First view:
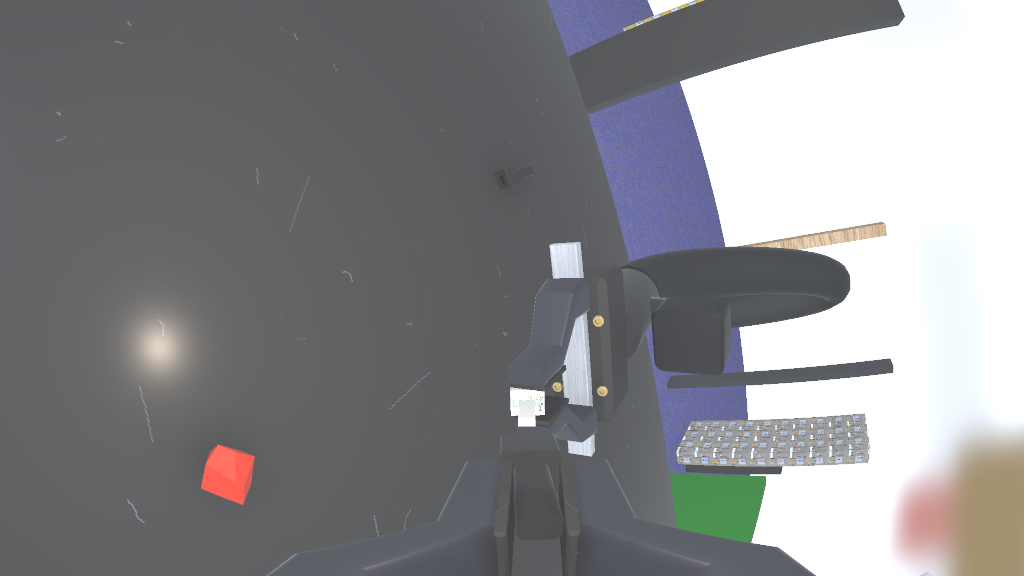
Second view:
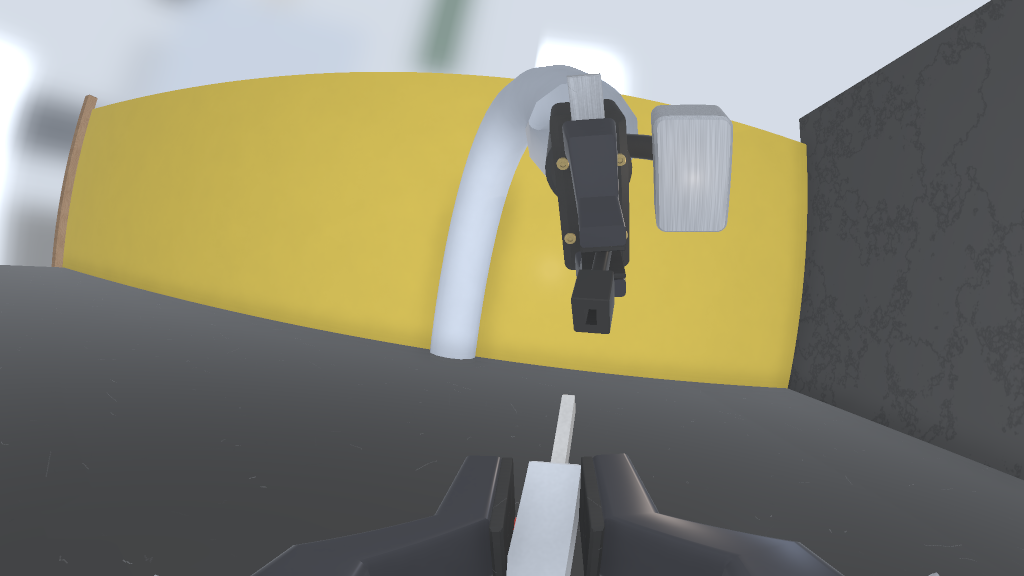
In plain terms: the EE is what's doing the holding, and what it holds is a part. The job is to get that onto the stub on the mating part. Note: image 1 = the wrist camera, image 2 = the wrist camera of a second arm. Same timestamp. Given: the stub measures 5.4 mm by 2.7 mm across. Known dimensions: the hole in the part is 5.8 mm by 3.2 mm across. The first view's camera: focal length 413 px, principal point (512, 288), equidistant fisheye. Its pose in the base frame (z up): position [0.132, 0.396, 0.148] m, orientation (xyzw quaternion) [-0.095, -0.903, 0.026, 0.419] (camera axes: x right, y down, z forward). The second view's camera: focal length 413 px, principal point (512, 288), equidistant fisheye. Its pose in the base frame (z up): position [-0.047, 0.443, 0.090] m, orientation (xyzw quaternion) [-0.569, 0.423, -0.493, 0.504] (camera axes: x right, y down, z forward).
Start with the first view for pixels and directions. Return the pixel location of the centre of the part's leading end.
(527, 453)
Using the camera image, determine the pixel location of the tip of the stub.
(526, 423)
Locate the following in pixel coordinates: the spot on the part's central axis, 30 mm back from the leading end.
(537, 510)
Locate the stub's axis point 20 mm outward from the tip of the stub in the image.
(525, 450)
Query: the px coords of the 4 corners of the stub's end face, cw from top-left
(519, 420), (533, 420), (533, 425), (519, 425)
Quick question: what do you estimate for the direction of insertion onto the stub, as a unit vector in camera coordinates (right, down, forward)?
[0.05, -0.04, 1.00]
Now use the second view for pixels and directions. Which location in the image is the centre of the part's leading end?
(590, 317)
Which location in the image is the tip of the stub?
(569, 400)
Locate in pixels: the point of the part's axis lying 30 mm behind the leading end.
(603, 252)
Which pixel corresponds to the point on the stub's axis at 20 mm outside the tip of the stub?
(577, 339)
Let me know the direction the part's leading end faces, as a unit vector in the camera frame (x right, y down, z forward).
[-0.28, 0.64, -0.72]
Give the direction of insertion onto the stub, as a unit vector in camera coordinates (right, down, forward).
[-0.21, 0.58, -0.78]
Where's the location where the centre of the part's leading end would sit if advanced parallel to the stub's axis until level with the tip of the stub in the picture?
(582, 399)
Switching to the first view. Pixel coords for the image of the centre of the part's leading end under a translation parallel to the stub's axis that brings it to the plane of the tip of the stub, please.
(529, 414)
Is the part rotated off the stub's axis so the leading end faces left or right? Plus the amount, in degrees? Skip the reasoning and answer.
Left, 4 deg
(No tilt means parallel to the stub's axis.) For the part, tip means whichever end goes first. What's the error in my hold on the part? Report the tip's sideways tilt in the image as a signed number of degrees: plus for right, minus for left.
-4°
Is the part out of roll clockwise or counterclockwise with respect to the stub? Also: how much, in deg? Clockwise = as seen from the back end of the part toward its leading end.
0 deg
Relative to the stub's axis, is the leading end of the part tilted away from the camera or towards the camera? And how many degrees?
Away, 5 deg
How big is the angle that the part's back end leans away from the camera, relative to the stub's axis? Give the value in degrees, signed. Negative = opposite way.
-5
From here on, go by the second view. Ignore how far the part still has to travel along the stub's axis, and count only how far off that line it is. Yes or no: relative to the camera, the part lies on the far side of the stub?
No
